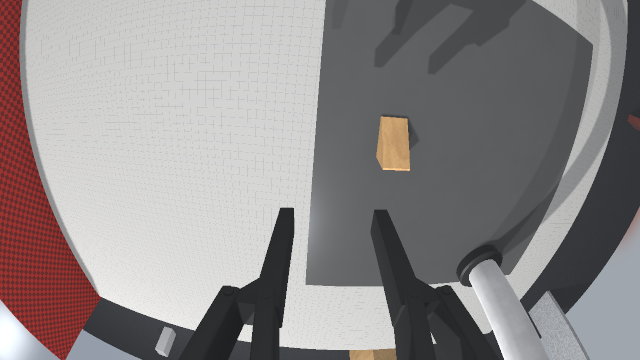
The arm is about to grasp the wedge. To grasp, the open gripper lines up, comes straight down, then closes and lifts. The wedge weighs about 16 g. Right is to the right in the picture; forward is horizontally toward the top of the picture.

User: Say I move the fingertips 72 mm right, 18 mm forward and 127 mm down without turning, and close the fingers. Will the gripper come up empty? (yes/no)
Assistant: no

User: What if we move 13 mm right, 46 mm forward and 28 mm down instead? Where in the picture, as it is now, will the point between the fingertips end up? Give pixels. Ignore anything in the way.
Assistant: (354, 132)

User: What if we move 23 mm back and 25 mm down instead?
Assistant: (331, 225)

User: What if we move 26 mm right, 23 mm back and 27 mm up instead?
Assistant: (379, 279)

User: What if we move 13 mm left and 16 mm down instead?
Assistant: (313, 205)
